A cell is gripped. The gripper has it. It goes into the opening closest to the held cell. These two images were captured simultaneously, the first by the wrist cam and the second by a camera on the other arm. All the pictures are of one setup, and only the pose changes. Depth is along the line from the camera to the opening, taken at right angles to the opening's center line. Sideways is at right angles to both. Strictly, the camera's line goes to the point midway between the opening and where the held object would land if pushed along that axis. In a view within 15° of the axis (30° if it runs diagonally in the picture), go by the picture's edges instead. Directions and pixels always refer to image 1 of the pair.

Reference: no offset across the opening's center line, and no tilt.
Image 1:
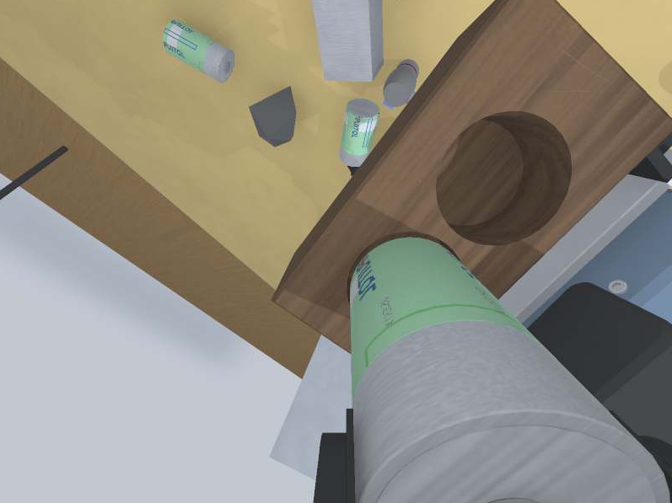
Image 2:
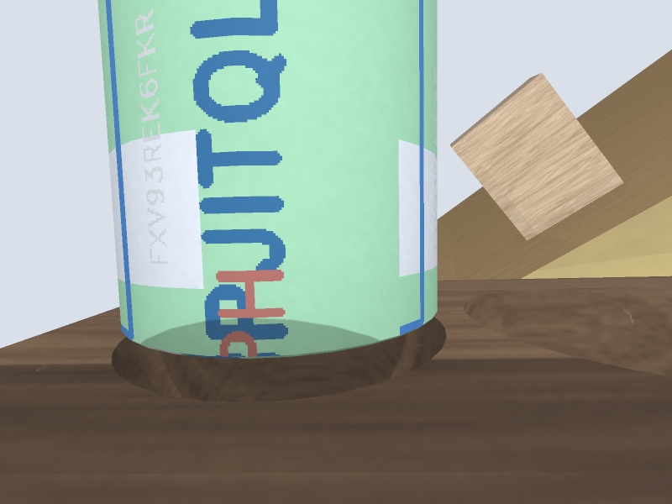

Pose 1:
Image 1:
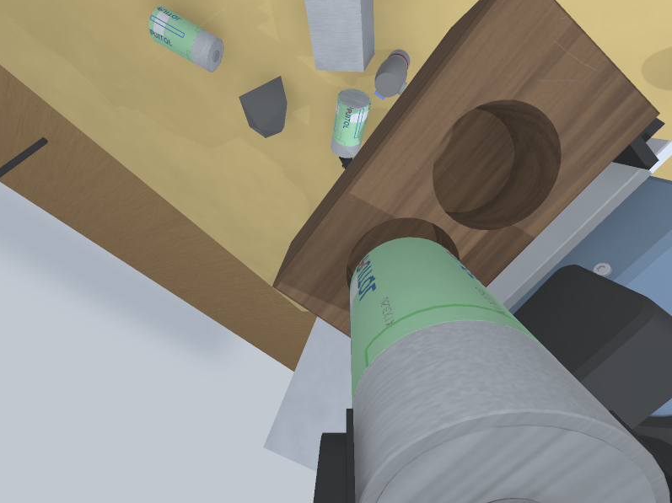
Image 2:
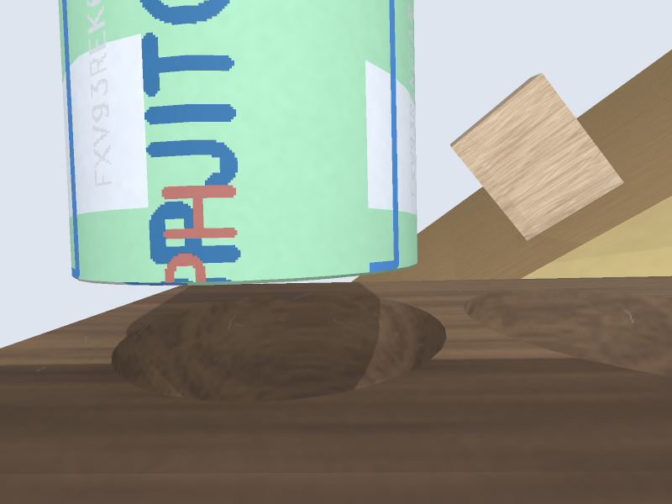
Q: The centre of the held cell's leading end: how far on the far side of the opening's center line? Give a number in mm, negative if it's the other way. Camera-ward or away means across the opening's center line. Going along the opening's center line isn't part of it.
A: 2.6
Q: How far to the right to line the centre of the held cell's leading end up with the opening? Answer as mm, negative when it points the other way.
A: 1.4
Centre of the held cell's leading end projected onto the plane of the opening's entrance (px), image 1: [402, 282]

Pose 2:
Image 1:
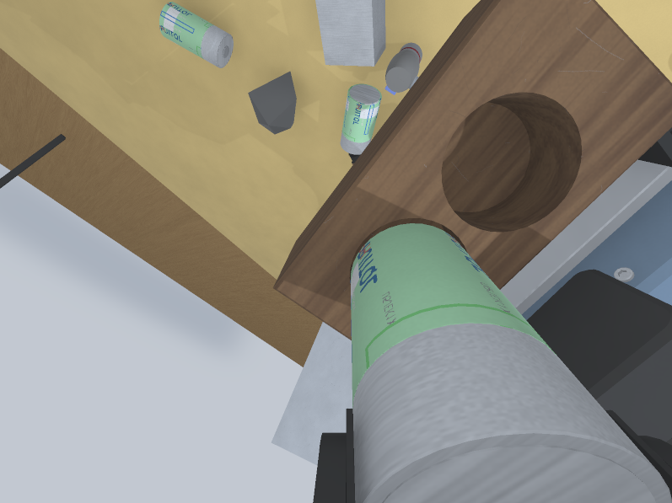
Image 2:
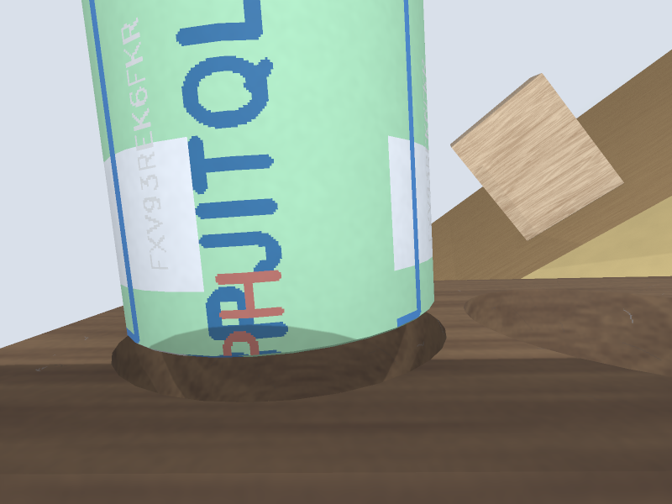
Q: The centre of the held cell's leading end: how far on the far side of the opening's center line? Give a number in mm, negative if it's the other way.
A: -0.7
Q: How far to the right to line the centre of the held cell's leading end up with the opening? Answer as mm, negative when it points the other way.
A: 0.4
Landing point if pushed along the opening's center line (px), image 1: [407, 274]

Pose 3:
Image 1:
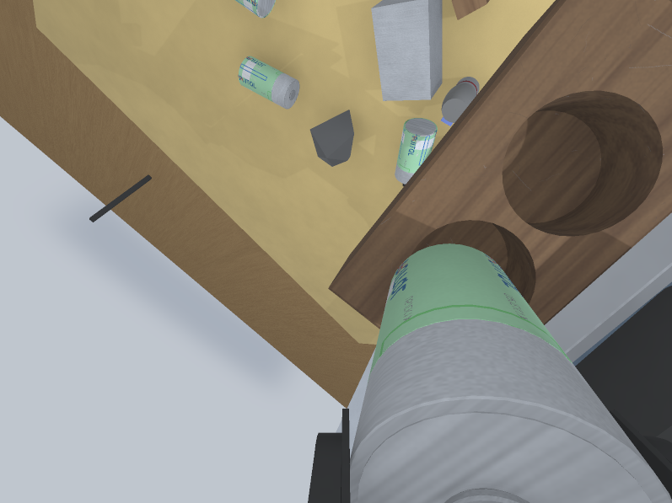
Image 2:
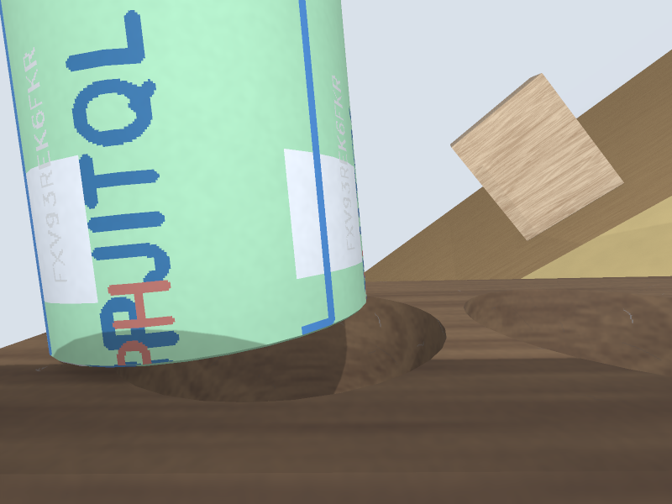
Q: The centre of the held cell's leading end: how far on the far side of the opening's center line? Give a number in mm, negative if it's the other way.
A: 2.2
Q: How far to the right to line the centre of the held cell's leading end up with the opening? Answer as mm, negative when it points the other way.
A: 7.1
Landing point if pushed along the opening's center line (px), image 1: [446, 297]

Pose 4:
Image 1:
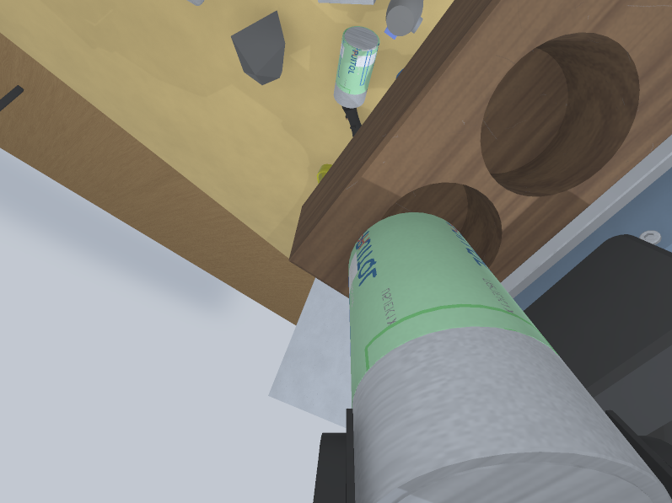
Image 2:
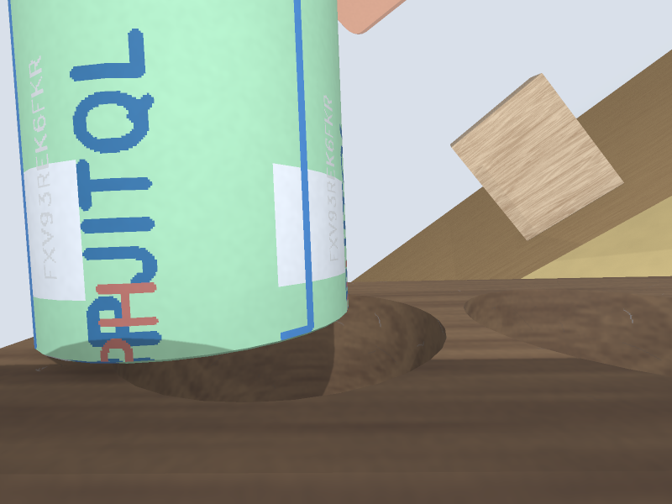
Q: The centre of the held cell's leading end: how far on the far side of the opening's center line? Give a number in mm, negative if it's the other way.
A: 1.9
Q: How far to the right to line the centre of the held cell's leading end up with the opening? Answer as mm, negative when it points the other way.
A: 9.6
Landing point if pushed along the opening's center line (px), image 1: [407, 266]
